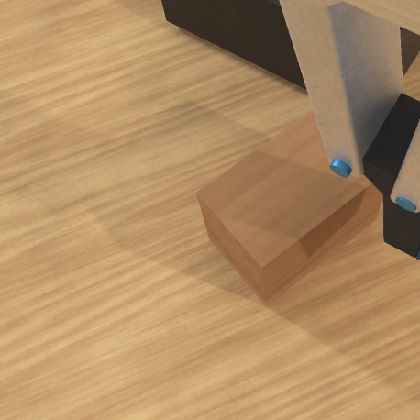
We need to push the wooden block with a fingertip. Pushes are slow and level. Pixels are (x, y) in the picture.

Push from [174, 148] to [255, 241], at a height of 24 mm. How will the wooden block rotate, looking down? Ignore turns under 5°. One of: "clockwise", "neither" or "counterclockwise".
counterclockwise
